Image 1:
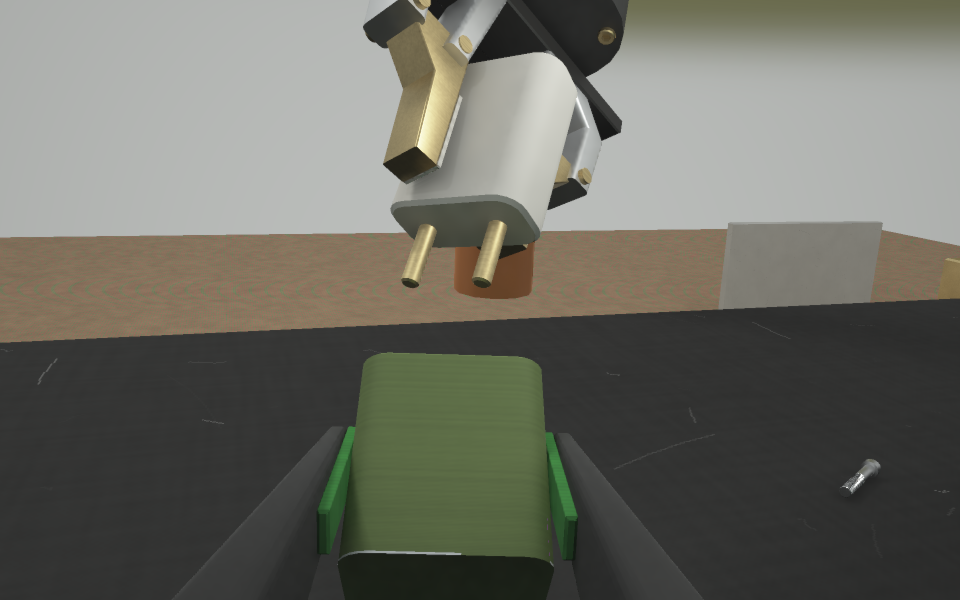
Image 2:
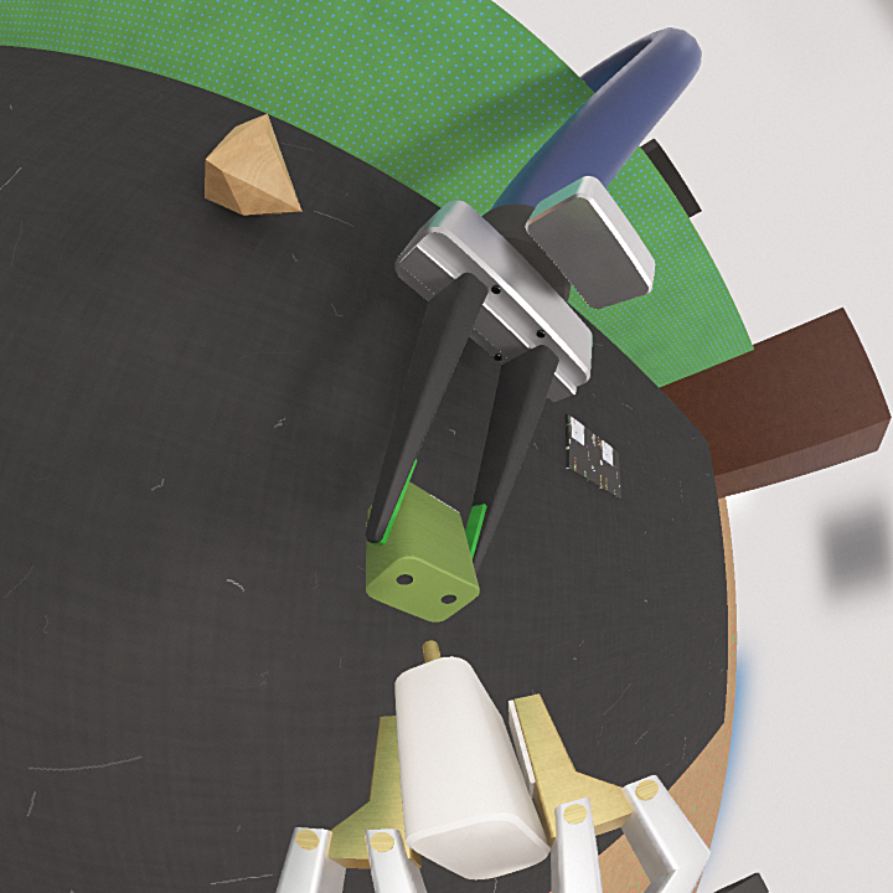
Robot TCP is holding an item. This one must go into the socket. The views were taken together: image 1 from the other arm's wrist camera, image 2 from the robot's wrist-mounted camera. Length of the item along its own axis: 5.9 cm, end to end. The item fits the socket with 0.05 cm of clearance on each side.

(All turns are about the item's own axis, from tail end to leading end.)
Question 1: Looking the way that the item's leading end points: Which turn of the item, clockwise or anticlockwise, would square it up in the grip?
clockwise
